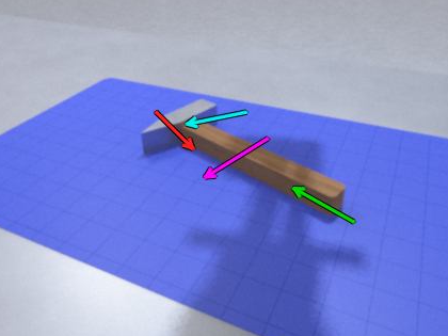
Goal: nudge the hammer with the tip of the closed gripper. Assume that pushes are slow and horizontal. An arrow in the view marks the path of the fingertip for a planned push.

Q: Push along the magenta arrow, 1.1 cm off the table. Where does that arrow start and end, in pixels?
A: From (267, 138) to (205, 176)

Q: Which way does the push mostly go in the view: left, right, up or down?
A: left

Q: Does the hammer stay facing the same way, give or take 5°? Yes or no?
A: No
